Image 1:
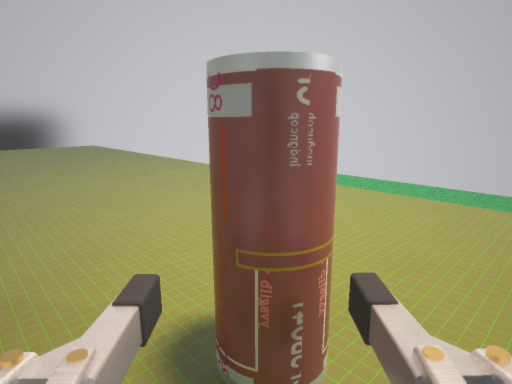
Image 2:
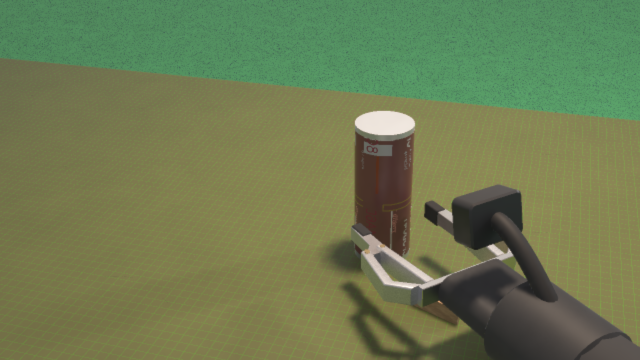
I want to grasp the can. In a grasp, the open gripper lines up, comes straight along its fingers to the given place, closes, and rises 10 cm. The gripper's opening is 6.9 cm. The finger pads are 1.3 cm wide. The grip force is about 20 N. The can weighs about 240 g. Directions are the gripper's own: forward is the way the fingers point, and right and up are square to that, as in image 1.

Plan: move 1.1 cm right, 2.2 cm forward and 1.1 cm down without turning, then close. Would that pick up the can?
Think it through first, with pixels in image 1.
Open fingertips: (201, 289) and (357, 288)
Their height above the table: 4.0 cm
Way in: clear.
The fingers overlap it by 2.0 cm from their tips.
Width at the pads: 4.9 cm
Once gripped, the pads press on it about 20° from head-on.
Weight: about 240 g
Center of mass: (272, 225)
The pads can hold that.
Answer: Yes.

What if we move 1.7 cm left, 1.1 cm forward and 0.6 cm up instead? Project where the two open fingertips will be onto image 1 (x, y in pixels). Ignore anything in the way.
(126, 266) and (300, 265)

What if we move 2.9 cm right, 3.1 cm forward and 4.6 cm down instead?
(244, 344) and (384, 343)
